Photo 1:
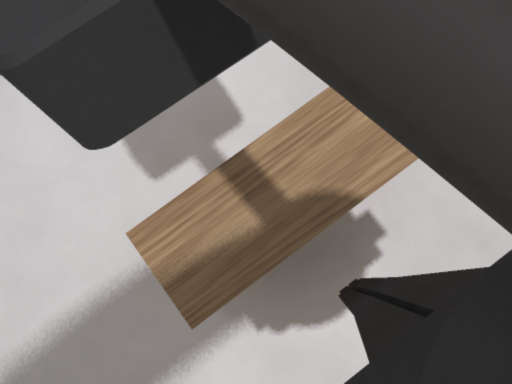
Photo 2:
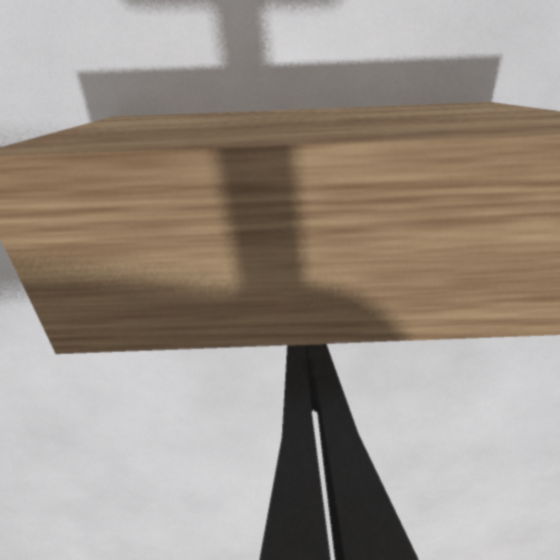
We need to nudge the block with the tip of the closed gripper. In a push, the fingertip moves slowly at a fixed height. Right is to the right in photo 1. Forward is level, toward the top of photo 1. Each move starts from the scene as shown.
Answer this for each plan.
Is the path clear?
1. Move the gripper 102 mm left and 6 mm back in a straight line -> No
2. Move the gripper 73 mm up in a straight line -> Yes
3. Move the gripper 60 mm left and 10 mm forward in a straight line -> No
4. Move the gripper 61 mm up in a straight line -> Yes
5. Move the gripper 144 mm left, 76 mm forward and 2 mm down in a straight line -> No
